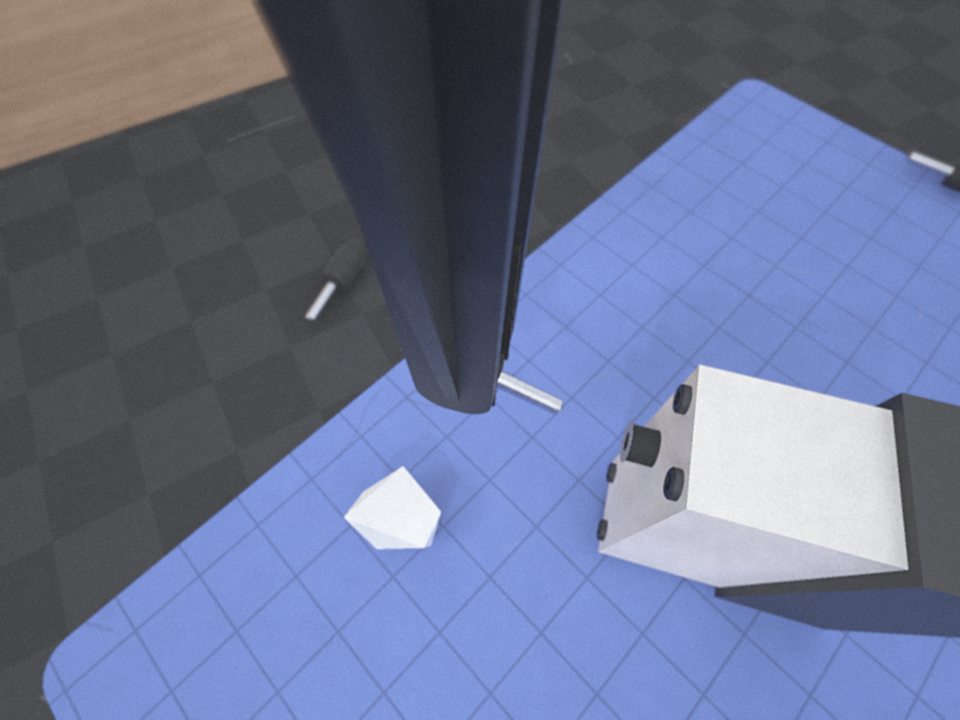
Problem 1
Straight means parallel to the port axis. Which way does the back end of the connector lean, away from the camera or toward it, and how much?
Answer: Toward the camera, 23 degrees.
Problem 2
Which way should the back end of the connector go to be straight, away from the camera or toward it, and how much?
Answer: Away from the camera, 23 degrees.
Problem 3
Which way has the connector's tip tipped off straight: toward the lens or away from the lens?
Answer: Away from the lens, by 23°.
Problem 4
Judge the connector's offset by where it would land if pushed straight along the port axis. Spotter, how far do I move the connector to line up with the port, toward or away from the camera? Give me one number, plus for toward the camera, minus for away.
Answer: -3.3 mm
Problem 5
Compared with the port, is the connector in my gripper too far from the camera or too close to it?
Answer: It's too close to the camera.
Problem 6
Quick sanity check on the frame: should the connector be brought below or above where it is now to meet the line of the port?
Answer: Below
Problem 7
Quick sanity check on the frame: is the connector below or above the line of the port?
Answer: Above
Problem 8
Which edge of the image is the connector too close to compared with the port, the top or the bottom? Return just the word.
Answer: top
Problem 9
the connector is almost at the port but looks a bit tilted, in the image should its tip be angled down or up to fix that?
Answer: its tip should be angled up.
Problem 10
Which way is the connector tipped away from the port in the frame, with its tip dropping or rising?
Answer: dropping
